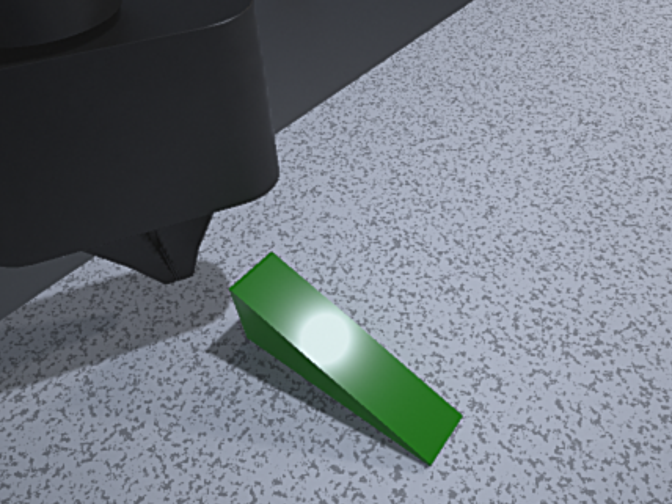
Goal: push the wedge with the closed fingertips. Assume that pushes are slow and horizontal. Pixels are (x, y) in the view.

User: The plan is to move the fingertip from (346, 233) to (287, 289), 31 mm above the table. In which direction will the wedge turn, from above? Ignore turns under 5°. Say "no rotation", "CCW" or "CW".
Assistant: CCW
